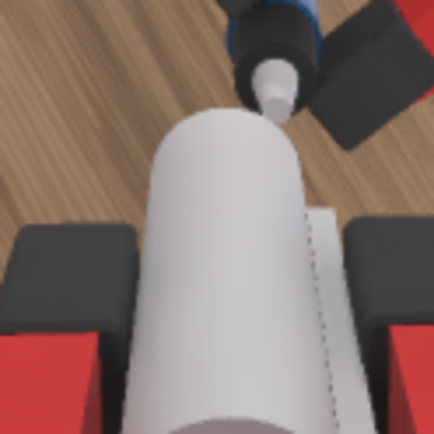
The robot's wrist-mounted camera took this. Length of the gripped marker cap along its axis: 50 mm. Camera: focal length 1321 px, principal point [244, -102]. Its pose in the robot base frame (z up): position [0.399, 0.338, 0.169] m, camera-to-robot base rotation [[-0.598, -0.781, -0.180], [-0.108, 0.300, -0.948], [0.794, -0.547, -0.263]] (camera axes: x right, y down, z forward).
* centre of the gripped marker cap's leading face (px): [226, 176]
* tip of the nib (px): [276, 110]
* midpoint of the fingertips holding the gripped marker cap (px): [241, 295]
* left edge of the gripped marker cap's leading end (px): [151, 177]
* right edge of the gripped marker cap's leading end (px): [300, 176]
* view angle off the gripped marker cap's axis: 24.9°
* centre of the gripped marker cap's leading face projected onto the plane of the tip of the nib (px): [228, 120]
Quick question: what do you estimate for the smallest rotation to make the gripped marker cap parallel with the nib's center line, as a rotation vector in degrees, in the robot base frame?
[-1, 0, -1]
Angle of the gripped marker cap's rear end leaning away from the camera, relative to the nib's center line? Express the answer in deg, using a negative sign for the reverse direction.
-0.2
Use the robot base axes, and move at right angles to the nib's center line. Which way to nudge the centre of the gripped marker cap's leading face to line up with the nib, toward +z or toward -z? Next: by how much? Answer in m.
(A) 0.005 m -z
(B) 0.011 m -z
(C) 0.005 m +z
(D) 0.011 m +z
C
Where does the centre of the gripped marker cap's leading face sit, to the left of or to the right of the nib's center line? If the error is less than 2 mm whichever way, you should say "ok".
left
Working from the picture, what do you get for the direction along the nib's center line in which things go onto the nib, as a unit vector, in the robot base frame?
[0.00, -0.99, -0.13]
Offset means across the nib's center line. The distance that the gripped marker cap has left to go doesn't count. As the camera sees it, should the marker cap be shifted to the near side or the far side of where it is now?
the near side
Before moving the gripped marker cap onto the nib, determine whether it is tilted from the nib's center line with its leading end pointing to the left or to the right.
left
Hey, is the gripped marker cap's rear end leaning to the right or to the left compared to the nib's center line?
right
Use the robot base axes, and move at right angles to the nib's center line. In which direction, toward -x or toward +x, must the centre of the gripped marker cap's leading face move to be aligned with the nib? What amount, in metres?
0.002 m -x
